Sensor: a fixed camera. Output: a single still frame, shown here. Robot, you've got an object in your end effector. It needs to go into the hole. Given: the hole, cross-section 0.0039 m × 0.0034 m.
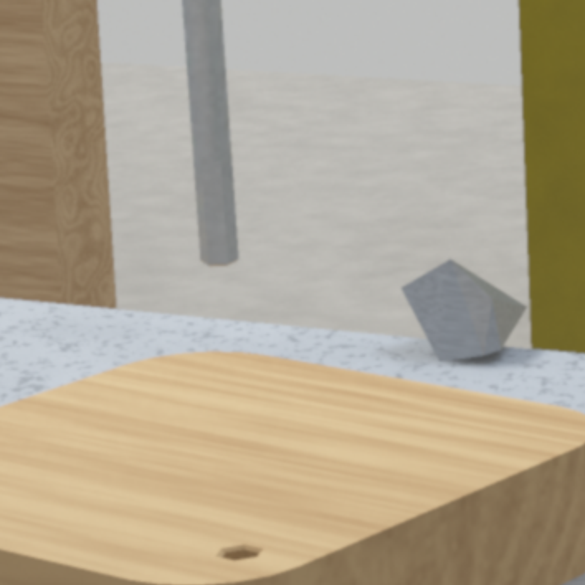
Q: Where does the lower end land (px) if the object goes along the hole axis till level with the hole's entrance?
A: (236, 554)

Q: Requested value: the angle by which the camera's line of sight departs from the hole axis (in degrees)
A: 72

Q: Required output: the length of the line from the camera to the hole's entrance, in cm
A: 31.7 cm

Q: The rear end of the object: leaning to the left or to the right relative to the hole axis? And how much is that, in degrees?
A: 1° left

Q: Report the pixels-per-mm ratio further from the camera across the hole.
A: 3.4

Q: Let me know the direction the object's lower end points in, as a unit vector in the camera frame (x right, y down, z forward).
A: [0.04, 0.97, 0.24]

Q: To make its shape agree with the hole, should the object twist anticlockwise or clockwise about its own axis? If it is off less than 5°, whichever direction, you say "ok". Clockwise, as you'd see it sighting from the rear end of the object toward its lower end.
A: Anticlockwise

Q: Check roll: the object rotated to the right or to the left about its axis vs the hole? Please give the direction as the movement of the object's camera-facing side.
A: Left

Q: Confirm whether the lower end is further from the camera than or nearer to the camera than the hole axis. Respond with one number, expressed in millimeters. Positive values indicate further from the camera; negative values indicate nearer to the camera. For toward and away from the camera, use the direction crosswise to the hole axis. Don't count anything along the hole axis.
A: -0.6

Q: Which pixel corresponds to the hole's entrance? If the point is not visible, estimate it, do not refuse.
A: (239, 552)

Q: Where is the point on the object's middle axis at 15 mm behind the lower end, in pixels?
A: (208, 104)

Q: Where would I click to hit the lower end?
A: (219, 262)

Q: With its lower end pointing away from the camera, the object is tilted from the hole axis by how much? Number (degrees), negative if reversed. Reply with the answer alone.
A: +2

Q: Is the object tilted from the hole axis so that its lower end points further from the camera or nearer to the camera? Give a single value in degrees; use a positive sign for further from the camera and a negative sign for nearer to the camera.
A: +2

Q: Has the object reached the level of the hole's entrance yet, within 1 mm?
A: No
